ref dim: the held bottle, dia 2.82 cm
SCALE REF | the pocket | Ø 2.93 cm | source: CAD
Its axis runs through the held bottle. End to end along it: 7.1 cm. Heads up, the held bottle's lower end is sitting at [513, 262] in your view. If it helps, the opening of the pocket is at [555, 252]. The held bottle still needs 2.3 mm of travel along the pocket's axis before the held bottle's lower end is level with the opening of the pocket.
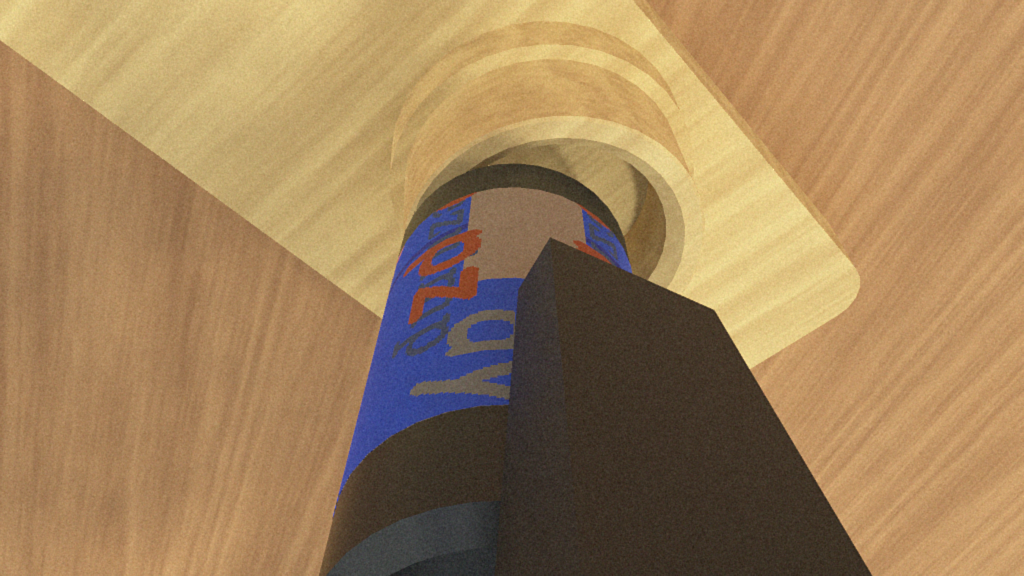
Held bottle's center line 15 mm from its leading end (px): [512, 326]
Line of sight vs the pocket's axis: 37.7°
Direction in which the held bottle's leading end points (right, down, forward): [0.01, -0.50, 0.87]
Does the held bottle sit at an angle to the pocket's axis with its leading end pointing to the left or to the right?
Right
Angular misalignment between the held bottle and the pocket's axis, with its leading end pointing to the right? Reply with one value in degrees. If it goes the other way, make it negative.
3.6
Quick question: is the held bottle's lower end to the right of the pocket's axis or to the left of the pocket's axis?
Left
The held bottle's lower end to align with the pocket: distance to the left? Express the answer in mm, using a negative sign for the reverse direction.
-5
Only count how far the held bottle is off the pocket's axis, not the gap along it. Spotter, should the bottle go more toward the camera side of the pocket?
No
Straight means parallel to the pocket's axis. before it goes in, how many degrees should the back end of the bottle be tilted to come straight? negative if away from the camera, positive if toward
-9.7°
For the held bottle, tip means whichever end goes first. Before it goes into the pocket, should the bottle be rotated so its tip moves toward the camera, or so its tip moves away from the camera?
It should be rotated so its tip moves toward the camera.
